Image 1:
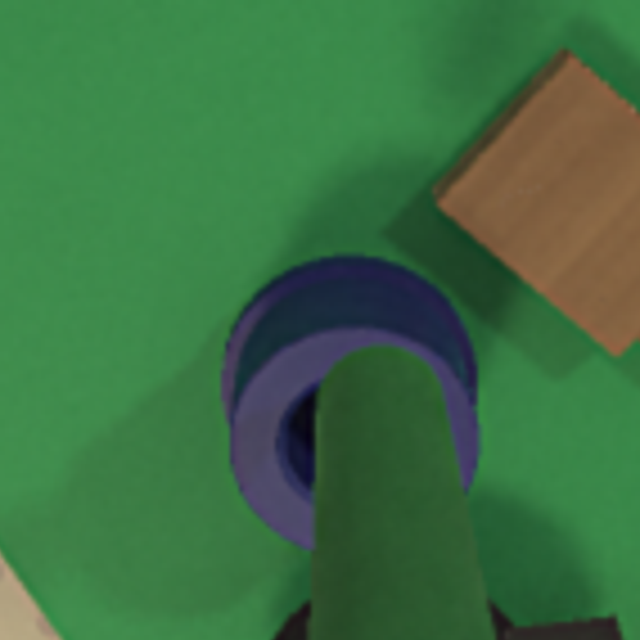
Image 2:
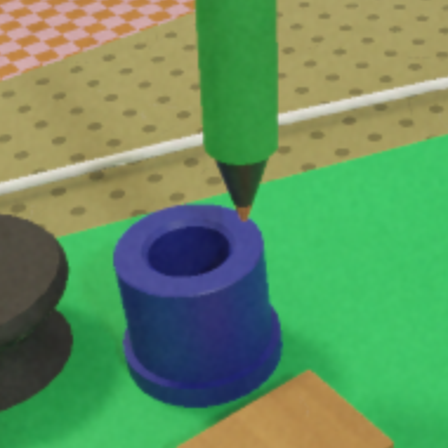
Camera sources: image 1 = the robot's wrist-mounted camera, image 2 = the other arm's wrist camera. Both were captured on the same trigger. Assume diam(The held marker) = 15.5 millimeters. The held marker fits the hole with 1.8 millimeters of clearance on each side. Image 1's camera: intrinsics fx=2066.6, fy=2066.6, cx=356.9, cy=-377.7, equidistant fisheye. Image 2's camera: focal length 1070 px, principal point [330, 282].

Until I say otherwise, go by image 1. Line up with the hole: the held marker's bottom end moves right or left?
left
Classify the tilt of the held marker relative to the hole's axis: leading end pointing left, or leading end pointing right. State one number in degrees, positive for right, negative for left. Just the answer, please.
1
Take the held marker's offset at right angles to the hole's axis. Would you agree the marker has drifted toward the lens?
Yes
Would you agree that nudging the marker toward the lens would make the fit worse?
Yes
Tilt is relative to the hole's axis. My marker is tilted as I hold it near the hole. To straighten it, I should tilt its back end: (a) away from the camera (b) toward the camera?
a
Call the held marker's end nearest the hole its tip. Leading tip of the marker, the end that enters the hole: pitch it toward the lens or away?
Toward the lens
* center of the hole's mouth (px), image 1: [354, 445]
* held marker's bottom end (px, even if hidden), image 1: [377, 368]
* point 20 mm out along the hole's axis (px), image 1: [359, 496]
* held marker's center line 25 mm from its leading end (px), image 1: [381, 417]
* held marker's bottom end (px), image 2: [243, 219]
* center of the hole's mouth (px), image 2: [188, 246]
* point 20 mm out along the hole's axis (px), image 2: [176, 174]
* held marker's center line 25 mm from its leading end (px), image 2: [240, 119]
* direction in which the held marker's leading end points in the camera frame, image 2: [-0.02, 0.77, 0.64]
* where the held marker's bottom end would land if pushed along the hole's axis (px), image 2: [248, 258]
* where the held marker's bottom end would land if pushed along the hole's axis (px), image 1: [374, 344]
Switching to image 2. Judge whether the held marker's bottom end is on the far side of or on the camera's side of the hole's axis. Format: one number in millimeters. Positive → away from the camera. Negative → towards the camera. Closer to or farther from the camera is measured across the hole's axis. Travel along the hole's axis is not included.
-7
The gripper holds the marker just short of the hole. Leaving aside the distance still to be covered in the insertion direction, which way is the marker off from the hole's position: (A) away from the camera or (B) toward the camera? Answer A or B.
B
